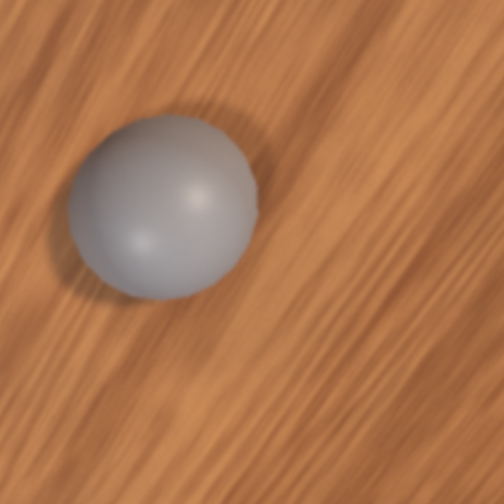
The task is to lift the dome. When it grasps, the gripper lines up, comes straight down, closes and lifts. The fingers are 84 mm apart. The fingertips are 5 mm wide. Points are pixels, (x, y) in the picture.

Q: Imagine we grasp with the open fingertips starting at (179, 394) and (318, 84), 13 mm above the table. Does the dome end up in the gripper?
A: No
